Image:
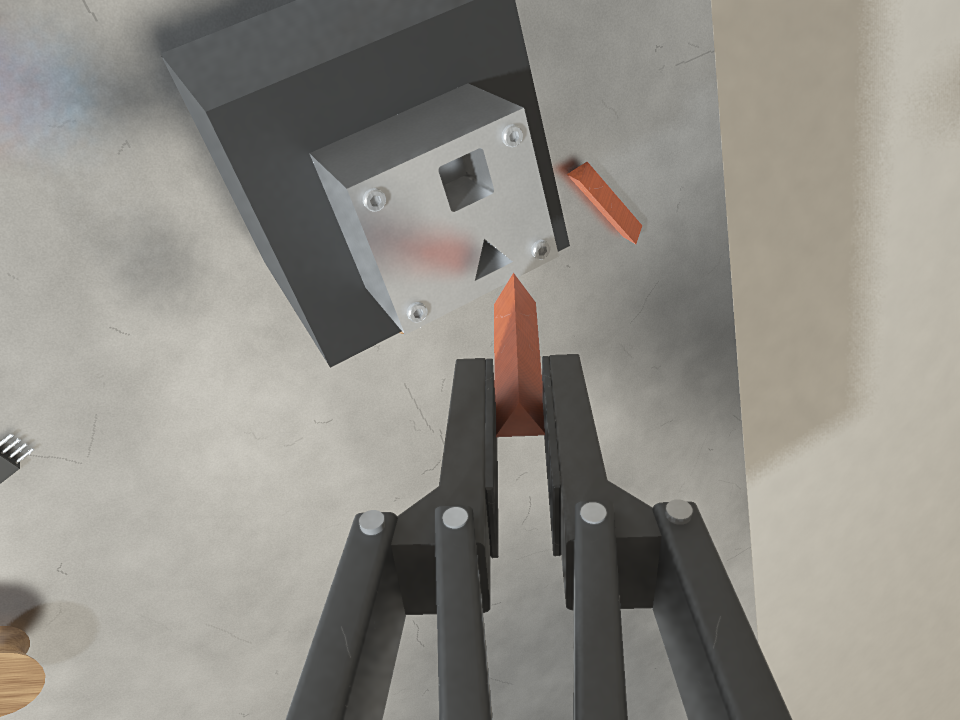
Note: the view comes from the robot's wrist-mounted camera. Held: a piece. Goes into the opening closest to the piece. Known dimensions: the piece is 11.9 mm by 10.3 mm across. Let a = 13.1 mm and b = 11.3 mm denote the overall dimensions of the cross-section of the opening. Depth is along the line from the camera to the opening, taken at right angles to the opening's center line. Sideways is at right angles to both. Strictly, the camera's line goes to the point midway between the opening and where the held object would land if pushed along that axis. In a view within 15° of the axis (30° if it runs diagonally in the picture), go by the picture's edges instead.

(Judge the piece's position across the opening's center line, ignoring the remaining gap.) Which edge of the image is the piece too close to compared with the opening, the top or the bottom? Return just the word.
bottom
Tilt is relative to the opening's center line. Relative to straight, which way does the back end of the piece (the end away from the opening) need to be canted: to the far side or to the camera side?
Far side
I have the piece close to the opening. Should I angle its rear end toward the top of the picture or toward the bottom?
Top
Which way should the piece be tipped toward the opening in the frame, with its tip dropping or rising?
dropping
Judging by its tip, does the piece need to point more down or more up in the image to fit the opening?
down
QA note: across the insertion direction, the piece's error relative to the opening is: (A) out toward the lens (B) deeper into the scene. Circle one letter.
B
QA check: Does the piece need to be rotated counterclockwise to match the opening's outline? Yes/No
Yes
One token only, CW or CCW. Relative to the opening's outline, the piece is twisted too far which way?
CW
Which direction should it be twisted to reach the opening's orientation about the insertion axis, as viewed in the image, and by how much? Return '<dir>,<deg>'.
counterclockwise,11
